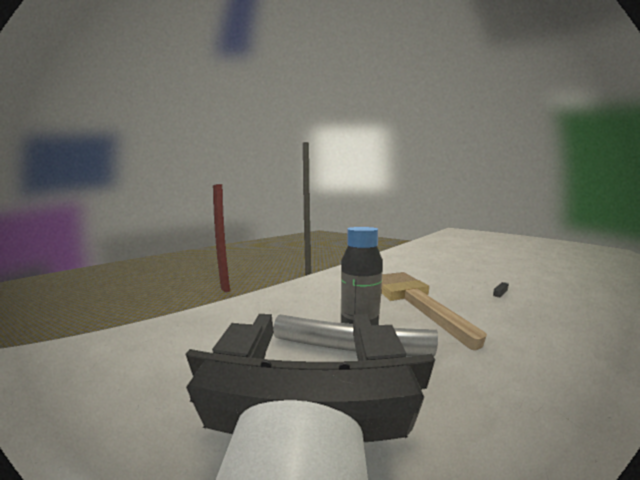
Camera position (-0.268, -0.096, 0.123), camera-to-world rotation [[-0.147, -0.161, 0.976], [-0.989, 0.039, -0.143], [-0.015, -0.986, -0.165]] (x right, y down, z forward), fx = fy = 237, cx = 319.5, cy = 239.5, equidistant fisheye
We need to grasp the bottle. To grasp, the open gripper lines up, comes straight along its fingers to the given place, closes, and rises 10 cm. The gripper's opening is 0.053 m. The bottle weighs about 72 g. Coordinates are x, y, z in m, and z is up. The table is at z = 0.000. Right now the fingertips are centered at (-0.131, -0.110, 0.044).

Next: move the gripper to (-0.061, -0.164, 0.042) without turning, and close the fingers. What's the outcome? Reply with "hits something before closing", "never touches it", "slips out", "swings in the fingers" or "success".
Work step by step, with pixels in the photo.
Open fingertips: (331, 284) and (385, 283)
Their height above the table: 0.042 m
Way in: clear.
The fingers overlap it by 0.023 m from their tips.
Width at the pads: 0.038 m
Once gripped, the pads press on it head-on.
Weight: about 72 g
Center of mass: (361, 284)
The pads can hold that.
Answer: success
